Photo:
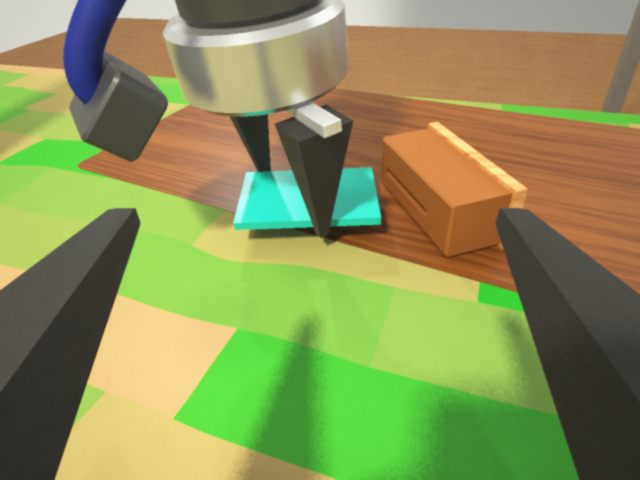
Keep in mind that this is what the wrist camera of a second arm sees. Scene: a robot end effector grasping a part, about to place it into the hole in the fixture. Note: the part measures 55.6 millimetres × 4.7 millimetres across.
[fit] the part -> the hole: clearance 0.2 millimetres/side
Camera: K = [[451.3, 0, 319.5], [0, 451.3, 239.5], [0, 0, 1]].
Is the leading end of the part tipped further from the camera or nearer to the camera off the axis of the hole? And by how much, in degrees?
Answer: 14.4° nearer
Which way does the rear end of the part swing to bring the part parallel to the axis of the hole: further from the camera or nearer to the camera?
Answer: Nearer
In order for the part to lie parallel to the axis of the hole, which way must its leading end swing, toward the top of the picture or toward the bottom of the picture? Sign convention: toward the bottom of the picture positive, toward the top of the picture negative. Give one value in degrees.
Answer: -9.8
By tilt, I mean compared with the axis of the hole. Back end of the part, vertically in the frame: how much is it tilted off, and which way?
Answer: 9.8°, up
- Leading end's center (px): (375, 193)
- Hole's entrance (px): (404, 189)
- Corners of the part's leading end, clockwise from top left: (371, 167), (381, 217), (380, 224), (371, 173)
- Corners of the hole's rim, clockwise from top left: (385, 165), (426, 210), (425, 217), (385, 172)
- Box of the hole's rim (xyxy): [385, 165, 426, 217]
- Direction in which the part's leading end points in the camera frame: [1.00, -0.04, -0.03]
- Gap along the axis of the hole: 19 mm
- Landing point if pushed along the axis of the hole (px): (404, 187)
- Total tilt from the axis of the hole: 17.3°
